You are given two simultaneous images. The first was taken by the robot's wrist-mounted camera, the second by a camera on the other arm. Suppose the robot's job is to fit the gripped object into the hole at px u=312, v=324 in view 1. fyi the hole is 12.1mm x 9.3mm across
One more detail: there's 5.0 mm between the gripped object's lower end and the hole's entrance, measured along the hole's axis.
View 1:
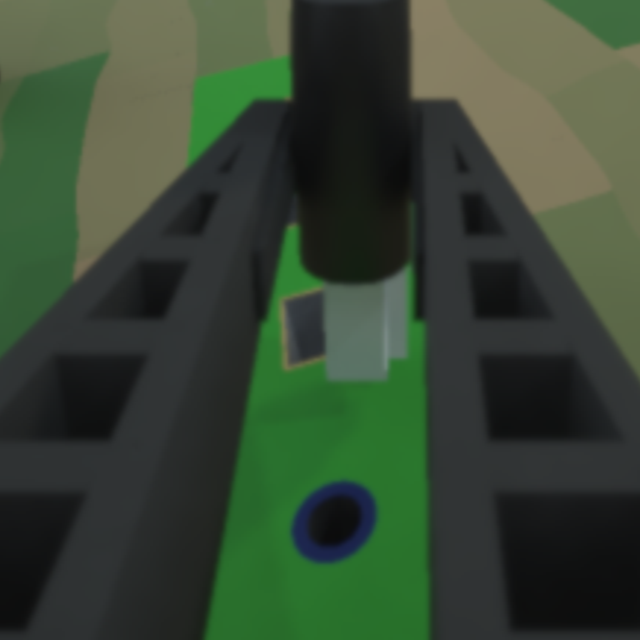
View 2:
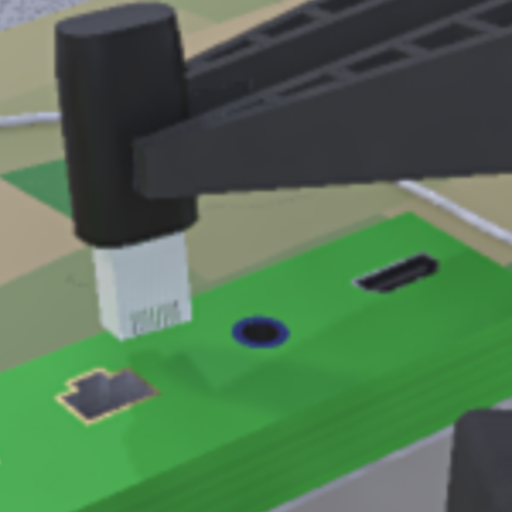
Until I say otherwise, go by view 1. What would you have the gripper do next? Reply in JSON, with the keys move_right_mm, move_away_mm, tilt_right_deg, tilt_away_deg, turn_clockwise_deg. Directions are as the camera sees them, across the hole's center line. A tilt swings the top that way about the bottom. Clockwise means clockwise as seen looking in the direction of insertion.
{"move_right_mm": -4.8, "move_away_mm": 11.7, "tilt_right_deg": -11, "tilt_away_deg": 2, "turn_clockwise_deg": -10}
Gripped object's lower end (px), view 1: (359, 343)
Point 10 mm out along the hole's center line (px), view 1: (294, 262)
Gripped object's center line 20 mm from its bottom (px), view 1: (356, 196)
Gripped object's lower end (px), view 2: (146, 323)
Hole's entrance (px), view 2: (108, 395)
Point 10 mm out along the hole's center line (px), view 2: (108, 337)
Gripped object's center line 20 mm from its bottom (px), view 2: (133, 196)
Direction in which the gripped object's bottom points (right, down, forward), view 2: [0.11, 0.89, 0.44]
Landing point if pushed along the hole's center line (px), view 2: (146, 351)
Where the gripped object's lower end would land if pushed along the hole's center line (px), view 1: (368, 376)
